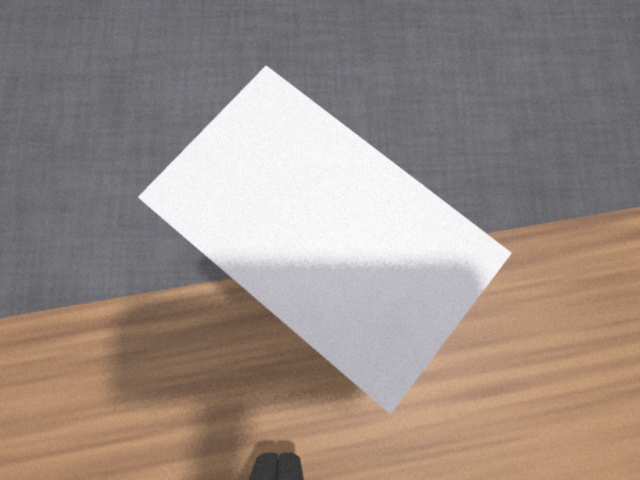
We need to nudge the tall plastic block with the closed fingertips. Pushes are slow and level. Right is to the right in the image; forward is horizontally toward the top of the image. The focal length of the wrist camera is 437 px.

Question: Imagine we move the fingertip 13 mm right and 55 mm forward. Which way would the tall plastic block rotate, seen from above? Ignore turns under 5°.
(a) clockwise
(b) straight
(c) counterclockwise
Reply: c
